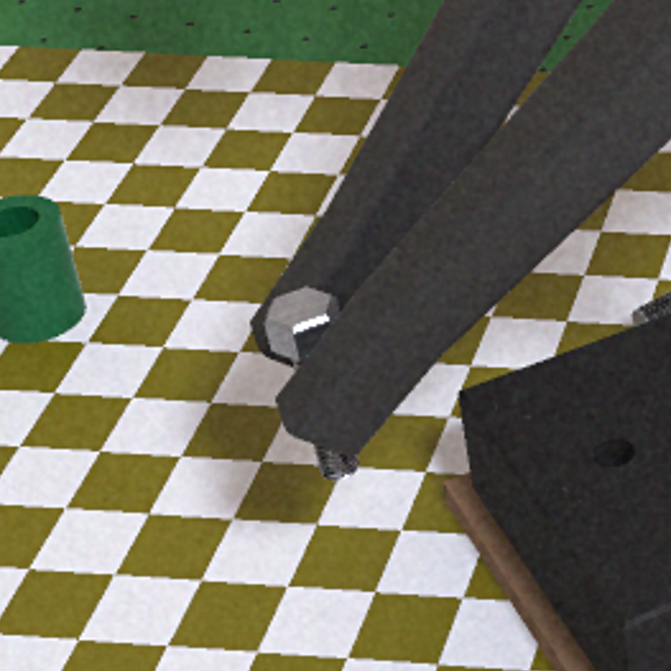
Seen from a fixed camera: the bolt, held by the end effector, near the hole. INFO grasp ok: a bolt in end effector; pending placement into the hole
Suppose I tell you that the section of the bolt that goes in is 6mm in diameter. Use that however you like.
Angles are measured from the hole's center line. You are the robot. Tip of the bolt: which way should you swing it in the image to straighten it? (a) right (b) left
b
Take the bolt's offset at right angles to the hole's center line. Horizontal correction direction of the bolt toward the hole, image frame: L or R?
R
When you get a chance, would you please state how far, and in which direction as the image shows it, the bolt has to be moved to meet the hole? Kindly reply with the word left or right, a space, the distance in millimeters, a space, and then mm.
right 40.7 mm
